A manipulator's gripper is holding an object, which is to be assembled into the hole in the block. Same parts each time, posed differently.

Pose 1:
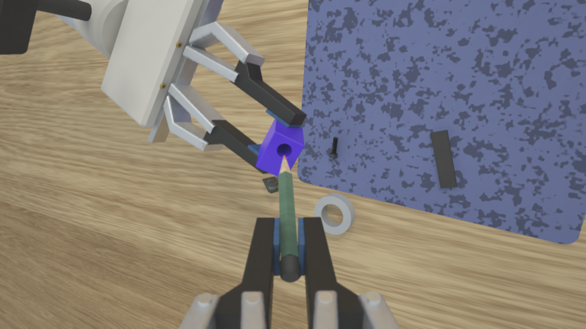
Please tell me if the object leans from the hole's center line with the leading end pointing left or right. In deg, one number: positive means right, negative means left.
-3
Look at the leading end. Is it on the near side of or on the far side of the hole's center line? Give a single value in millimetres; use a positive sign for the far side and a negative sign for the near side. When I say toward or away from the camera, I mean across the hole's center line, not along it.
2

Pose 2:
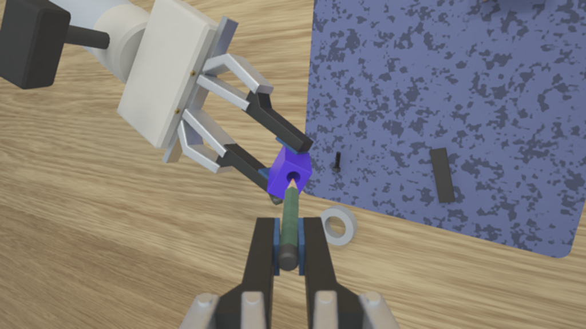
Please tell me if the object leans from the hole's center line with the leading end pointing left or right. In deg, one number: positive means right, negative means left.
2
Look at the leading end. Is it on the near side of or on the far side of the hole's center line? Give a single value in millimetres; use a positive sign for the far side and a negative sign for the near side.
-4

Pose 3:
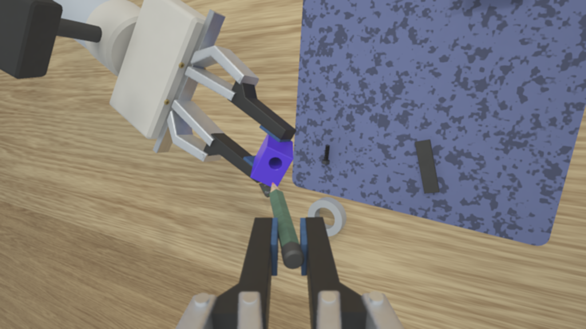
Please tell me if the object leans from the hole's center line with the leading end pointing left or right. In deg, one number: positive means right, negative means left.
-7
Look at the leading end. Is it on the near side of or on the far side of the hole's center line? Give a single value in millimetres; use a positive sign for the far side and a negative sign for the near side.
2
